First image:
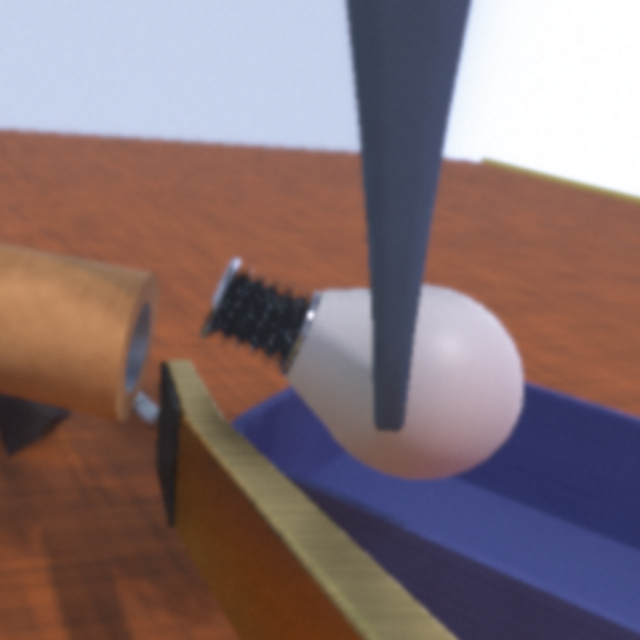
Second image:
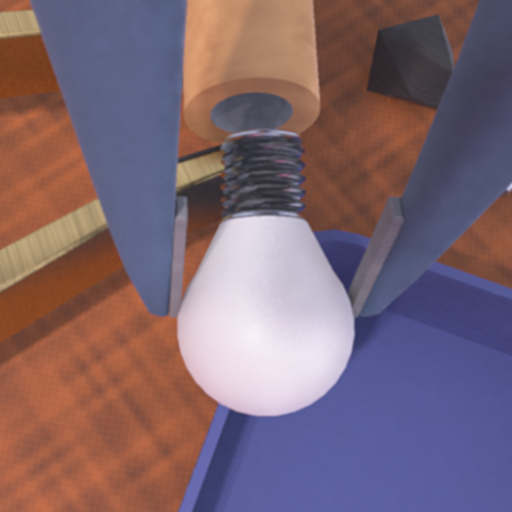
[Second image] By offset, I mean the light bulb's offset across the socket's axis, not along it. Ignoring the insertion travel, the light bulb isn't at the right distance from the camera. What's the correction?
Move it farther from the camera.

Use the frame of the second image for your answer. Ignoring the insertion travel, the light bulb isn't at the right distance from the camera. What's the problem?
It's too close to the camera.

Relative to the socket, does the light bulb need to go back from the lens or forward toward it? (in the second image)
Back from the lens, 12.8 mm.

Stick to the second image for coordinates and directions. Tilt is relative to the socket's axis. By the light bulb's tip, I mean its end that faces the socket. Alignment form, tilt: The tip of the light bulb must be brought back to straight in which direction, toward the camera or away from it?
The tip must be brought back 12° away from the camera.

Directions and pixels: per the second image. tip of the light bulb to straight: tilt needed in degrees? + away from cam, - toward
+12°

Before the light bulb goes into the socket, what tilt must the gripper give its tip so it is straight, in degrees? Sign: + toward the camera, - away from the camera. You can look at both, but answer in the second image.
-12°

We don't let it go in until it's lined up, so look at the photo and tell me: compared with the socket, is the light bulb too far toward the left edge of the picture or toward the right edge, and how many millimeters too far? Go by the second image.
Toward the right edge, 2.0 mm

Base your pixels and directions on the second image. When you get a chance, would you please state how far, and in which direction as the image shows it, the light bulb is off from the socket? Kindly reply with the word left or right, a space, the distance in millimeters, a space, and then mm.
right 2.0 mm

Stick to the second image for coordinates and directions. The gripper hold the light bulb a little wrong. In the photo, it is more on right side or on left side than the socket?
Right side

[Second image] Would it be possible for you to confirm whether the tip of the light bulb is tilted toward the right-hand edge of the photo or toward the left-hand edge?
It is tilted toward the right-hand edge.

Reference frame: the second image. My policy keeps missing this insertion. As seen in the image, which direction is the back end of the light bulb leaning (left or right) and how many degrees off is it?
Left, 2 degrees

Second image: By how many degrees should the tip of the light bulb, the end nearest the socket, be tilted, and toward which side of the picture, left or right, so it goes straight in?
2° to the left
